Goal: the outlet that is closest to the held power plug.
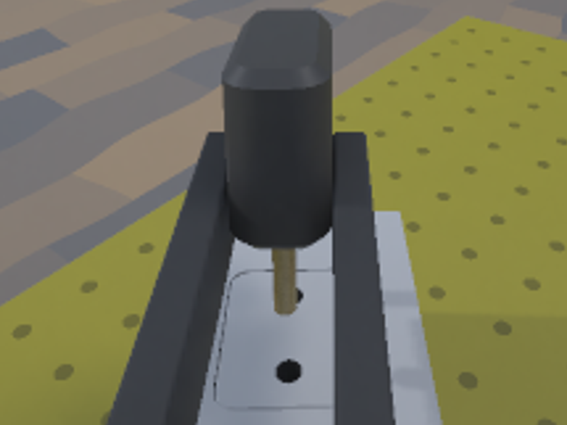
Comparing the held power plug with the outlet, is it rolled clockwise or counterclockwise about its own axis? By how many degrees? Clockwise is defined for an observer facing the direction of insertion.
clockwise, 2°
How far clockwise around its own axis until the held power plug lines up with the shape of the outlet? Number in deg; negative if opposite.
-2
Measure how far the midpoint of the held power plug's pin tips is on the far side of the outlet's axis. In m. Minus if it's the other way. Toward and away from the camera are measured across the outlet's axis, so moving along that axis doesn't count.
+0.001
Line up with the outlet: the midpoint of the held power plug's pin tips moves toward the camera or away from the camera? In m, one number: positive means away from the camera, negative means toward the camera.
-0.001
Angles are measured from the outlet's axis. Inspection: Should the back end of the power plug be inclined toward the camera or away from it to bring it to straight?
The back end should be inclined 5° toward the camera.
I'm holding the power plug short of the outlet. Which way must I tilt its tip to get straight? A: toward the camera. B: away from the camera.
B
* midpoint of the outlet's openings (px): (290, 331)
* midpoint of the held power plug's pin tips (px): (288, 275)
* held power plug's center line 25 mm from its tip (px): (285, 163)
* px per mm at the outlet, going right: 4.8
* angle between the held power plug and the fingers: 93°
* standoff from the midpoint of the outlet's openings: 0.014 m
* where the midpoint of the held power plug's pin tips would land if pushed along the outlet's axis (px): (290, 327)
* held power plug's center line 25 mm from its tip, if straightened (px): (285, 170)
